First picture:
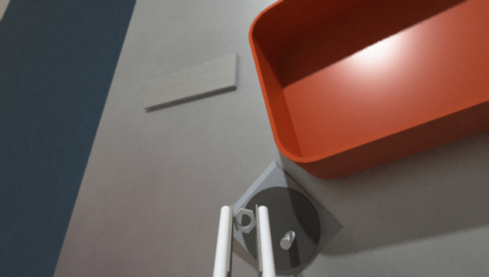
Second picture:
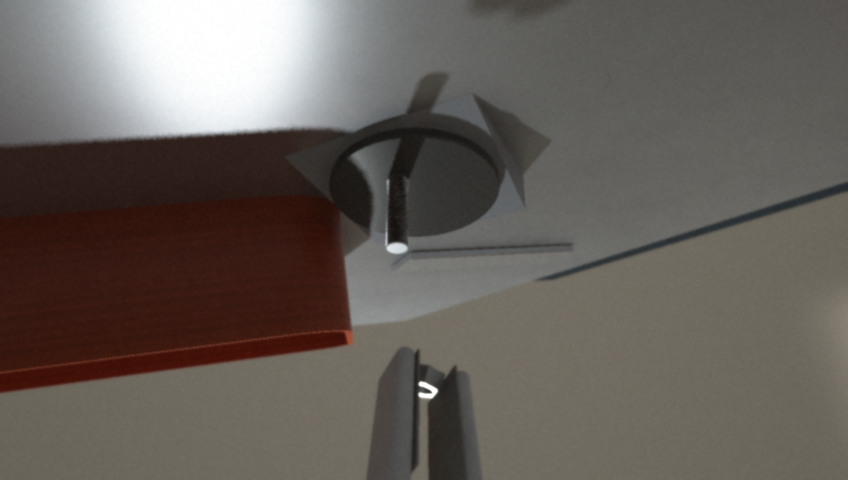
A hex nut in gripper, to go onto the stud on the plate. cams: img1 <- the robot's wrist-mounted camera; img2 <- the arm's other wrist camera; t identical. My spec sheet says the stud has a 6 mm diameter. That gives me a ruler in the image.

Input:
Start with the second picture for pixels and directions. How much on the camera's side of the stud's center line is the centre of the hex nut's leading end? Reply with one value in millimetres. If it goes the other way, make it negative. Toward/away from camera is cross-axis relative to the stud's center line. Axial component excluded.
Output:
-20.5

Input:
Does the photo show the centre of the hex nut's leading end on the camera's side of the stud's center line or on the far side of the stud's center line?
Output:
Far side

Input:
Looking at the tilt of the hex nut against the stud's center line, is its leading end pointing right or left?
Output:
Right

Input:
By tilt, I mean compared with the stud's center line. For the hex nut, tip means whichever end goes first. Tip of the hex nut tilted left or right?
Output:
Right

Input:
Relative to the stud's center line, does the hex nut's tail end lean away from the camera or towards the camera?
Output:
Towards

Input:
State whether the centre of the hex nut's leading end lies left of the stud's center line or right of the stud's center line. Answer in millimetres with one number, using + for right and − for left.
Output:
+7.6
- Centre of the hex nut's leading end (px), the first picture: [244, 219]
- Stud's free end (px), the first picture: [285, 244]
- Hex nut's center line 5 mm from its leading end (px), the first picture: [244, 221]
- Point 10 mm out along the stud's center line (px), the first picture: [282, 248]
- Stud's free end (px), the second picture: [397, 248]
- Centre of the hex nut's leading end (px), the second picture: [426, 371]
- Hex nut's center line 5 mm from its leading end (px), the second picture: [421, 389]
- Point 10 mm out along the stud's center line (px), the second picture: [396, 283]
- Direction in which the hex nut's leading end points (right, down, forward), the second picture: [0.25, -0.78, 0.57]
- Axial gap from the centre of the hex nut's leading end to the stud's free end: 26.4 mm
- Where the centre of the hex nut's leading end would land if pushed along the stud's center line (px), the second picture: [424, 282]
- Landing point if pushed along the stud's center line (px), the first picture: [258, 212]
